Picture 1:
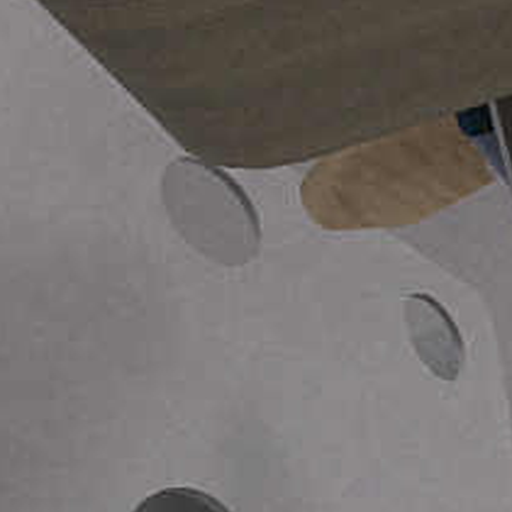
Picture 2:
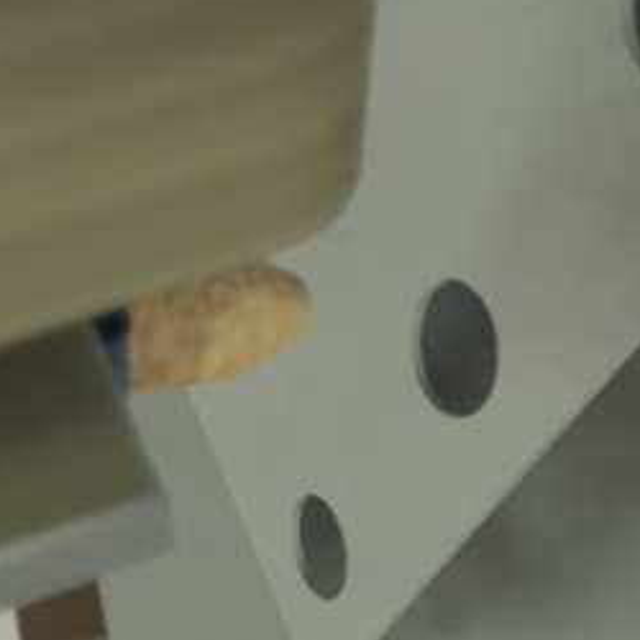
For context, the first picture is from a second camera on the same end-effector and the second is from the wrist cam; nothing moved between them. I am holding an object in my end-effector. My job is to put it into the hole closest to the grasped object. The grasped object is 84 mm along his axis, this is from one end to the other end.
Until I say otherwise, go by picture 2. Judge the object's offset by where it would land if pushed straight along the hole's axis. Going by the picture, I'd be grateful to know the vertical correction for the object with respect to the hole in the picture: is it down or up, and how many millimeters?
Down, 9 mm

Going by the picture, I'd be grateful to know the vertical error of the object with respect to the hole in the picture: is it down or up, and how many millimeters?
Up, 9 mm

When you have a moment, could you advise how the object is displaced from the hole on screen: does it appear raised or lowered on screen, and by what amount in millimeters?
Raised, 9 mm

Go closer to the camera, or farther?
Closer.

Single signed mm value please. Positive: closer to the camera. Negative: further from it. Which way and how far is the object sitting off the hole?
-7
